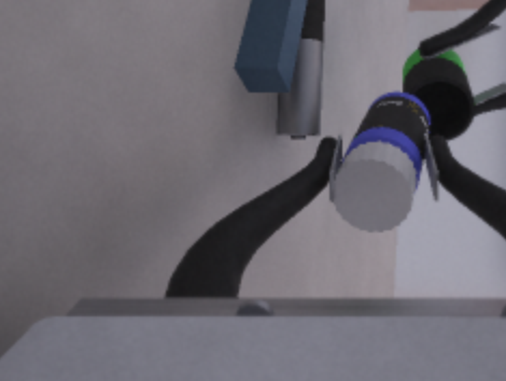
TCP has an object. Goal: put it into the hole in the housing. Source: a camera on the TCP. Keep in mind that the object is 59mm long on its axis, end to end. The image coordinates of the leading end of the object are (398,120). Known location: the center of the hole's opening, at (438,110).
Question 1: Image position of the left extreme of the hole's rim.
(407,113)
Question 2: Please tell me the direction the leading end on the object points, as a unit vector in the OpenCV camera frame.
[0.19, -0.36, 0.91]
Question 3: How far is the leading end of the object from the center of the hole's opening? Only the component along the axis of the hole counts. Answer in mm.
20.8 mm
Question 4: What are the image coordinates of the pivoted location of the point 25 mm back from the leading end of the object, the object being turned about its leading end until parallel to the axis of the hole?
(398,154)
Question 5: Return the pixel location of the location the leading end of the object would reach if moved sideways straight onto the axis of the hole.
(442,134)
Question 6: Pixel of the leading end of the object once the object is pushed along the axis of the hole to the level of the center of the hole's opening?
(398,97)
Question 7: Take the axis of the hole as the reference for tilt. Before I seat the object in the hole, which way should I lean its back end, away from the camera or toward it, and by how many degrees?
Away from the camera, by 5.9 degrees.
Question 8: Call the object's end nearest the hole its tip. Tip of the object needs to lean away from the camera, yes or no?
No
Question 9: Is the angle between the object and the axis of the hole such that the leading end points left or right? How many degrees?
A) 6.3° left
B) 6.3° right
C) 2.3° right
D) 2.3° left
B
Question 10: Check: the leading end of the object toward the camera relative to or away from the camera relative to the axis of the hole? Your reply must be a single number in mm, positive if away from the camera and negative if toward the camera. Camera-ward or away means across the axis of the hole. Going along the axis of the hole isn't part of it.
-6.9
